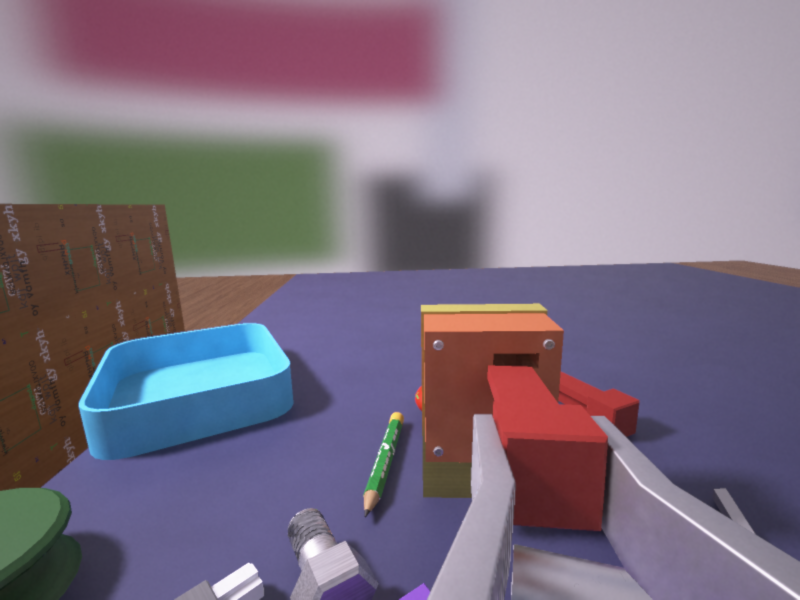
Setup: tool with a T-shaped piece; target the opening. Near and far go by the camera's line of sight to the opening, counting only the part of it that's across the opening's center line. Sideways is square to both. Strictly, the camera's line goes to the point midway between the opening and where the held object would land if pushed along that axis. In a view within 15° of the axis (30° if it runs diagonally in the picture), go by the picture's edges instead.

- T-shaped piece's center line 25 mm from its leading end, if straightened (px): (525, 420)
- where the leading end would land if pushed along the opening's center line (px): (507, 383)
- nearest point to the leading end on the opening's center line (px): (516, 377)
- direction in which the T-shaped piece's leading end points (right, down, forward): [0.10, -0.13, 0.99]
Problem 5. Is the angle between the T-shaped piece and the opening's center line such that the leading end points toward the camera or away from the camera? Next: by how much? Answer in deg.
7° away
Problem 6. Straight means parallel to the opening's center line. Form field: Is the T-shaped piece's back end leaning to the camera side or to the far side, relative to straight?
The back end leans 7° to the camera side.
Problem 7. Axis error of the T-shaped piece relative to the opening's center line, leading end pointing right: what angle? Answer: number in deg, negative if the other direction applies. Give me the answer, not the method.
0
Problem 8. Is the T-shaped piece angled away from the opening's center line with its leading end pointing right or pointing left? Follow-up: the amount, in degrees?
0°
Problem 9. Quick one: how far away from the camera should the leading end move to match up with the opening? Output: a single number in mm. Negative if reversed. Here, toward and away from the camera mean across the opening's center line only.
-2
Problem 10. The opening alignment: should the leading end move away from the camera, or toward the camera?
toward
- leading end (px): (508, 386)
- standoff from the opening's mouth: 3 mm
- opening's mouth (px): (515, 374)
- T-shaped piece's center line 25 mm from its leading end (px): (520, 412)
